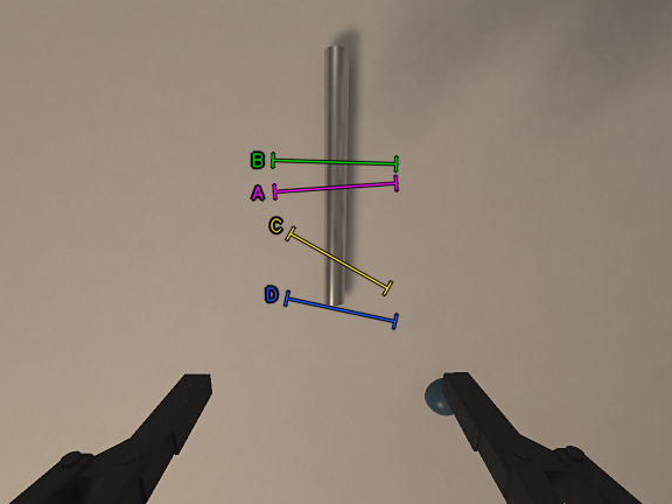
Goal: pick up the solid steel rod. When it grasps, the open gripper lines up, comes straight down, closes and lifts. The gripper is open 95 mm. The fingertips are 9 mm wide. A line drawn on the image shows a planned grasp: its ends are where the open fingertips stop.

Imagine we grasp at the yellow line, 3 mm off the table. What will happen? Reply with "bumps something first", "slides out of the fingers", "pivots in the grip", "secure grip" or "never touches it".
pivots in the grip
